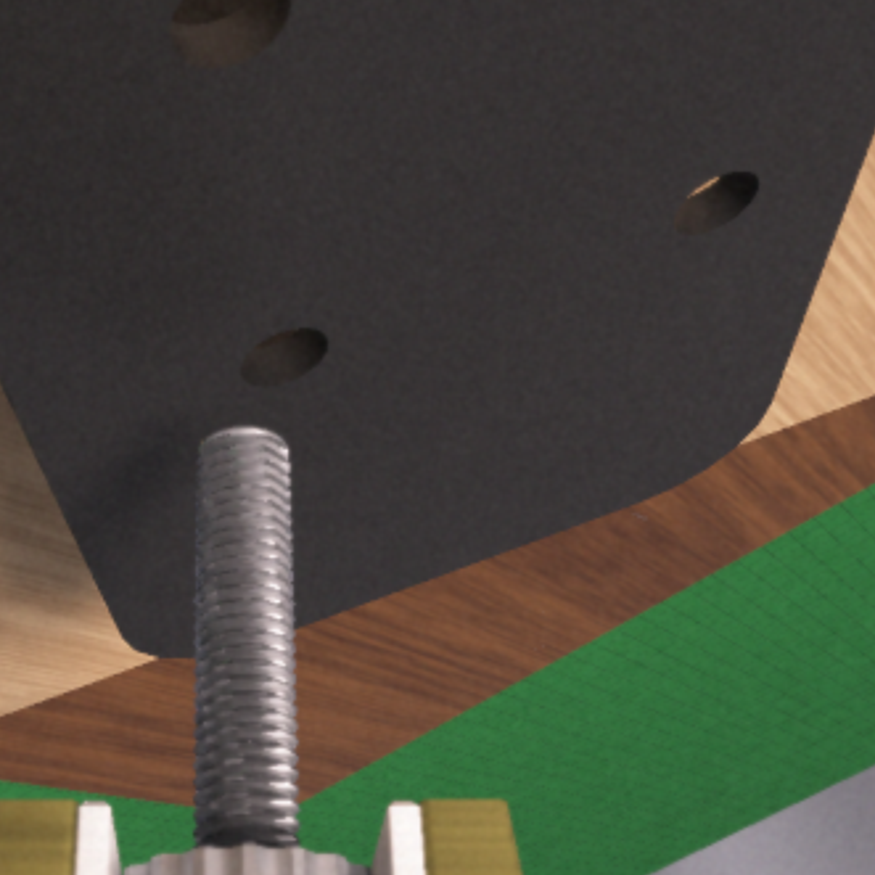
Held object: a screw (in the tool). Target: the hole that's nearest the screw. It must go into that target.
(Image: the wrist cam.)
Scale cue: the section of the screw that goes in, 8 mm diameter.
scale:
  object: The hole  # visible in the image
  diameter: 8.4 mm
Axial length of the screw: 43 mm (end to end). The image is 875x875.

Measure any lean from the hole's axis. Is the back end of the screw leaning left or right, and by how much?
Left, 18°
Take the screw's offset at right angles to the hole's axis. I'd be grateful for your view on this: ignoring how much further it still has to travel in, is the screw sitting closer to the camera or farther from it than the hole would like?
closer
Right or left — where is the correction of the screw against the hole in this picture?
Right
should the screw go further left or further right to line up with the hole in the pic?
further right
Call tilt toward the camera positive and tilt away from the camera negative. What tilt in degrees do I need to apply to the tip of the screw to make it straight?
+6°
